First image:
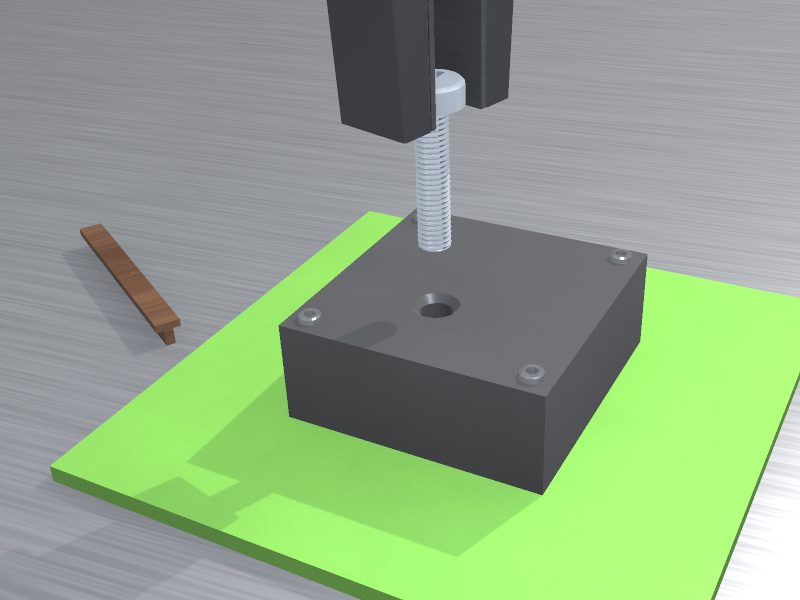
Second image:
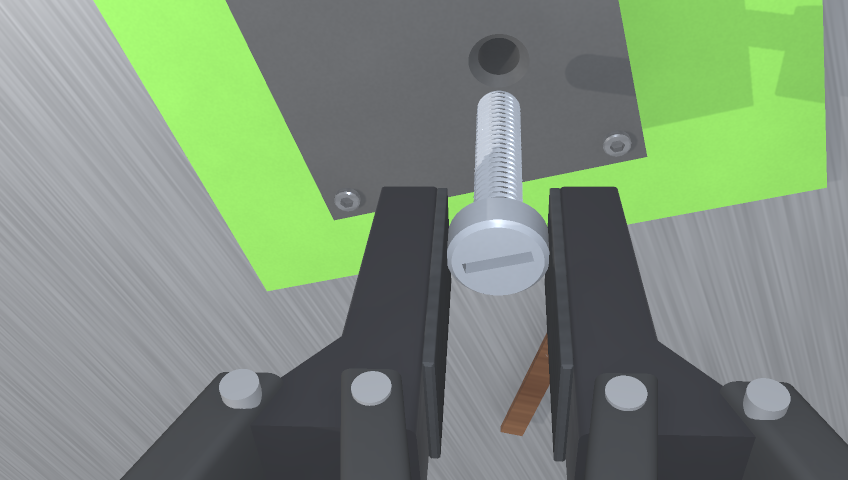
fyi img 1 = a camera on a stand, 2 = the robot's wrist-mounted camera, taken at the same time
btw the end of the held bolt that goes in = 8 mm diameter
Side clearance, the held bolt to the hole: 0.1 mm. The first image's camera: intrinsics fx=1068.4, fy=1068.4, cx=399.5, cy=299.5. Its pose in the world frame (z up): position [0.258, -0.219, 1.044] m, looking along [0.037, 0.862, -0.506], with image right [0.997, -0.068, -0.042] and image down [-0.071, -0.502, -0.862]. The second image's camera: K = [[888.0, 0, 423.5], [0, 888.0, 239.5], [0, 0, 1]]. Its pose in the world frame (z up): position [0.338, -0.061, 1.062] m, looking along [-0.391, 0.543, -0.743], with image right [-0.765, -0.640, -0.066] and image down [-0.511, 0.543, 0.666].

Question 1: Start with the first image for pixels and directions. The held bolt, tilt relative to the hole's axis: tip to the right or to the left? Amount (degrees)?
0°

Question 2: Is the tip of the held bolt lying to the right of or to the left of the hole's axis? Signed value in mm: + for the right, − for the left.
0

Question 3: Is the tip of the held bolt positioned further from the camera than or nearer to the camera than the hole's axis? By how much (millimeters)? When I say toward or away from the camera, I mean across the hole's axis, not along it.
0 mm

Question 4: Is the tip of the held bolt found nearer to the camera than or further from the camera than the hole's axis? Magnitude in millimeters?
0 mm

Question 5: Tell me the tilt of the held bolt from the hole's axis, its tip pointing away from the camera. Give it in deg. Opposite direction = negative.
0

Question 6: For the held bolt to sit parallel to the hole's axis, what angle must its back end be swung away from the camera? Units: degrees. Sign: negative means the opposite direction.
0
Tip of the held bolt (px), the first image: x=434, y=245
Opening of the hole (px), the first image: x=436, y=305
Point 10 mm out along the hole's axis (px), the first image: x=435, y=269
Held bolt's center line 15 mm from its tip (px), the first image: x=433, y=187
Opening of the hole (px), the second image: x=498, y=61
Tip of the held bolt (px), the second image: x=498, y=108
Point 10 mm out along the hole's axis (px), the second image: x=498, y=89
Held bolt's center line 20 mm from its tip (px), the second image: x=498, y=175
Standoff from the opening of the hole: 17 mm
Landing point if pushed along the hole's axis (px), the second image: x=498, y=60
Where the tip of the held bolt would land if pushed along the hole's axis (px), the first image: x=436, y=305
